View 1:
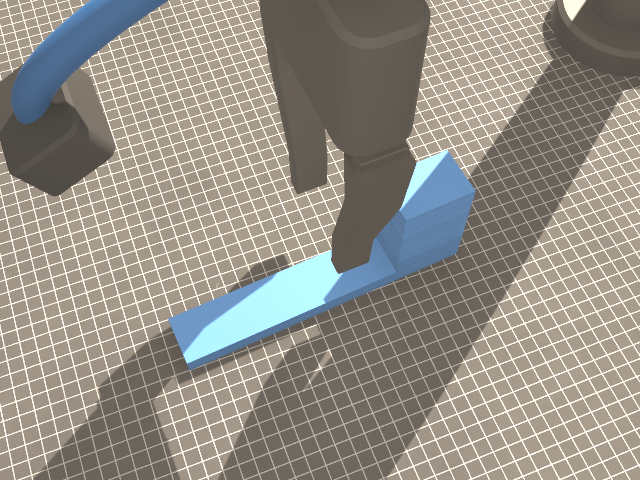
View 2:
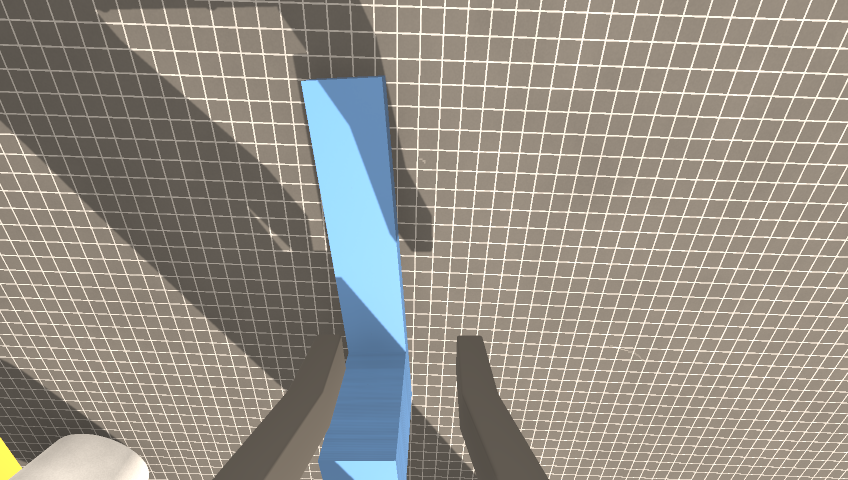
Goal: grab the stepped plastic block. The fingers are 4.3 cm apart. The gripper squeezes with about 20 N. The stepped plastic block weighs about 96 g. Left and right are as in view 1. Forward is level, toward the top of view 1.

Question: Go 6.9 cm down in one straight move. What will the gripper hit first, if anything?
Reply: The stepped plastic block
